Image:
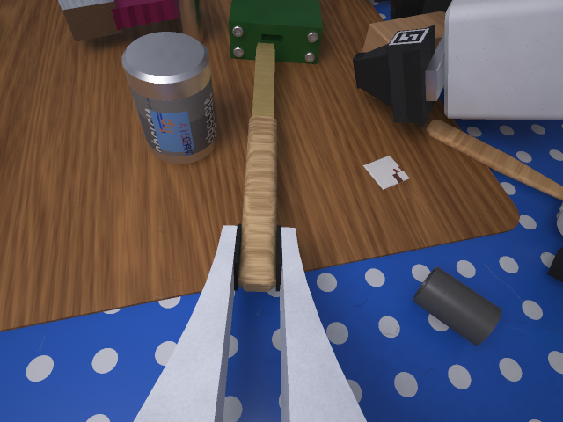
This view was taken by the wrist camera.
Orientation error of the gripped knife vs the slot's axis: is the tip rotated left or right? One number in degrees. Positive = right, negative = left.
0
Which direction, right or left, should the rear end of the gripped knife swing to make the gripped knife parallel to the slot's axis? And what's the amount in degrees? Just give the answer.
0°
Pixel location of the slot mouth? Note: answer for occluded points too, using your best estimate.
[272, 38]
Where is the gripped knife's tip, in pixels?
[265, 44]
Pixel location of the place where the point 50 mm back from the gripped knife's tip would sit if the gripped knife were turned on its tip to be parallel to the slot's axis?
[263, 96]
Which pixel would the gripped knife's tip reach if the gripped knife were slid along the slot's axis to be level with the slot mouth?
[266, 35]
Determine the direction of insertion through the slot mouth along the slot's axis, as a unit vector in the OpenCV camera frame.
[-0.02, -0.82, 0.57]
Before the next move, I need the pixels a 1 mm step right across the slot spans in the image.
1.6
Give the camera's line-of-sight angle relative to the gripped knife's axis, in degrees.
31°
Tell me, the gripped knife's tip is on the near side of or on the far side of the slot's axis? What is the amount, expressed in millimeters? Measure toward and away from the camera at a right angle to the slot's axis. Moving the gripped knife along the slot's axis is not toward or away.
Near side, 1.4 mm
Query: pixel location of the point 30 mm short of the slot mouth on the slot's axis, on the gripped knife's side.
[271, 66]
